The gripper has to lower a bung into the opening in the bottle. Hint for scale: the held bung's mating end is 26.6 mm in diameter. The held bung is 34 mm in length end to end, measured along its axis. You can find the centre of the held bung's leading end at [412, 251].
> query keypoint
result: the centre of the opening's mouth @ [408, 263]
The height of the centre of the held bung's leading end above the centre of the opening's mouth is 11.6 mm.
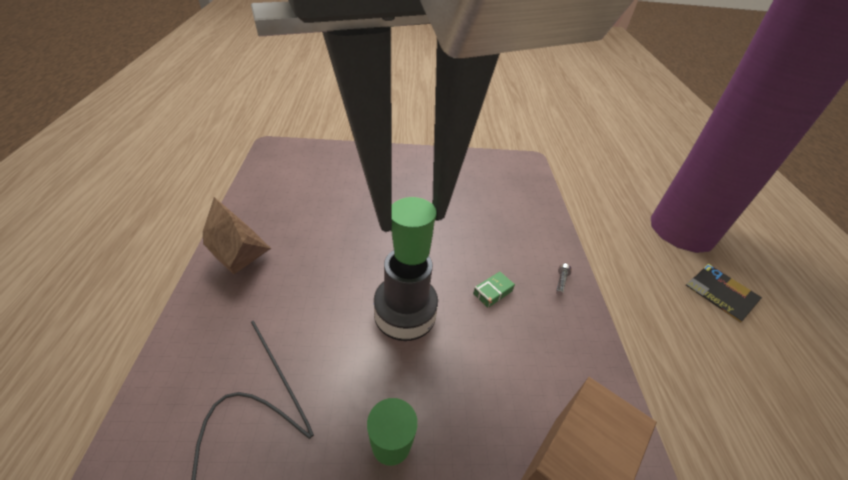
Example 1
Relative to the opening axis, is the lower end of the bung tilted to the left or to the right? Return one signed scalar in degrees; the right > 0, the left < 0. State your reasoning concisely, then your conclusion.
Lower end at [412, 251]
30 mm back along its center line: [412, 216]
If it were straight, that would be at [414, 217]
The difference has a component of 2.0 px to the left
At about 1.64 px/mm, that's 2.0 / 1.64 = 1.2 mm
Its back end leans asin(1.2 / 30) = 2° that way, so its lower end points to the right
Answer: 2
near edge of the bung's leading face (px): [411, 264]
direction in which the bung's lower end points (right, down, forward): [-0.03, 0.72, 0.69]
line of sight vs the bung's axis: 45°
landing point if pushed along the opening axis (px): [411, 263]
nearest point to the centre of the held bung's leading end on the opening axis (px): [409, 252]
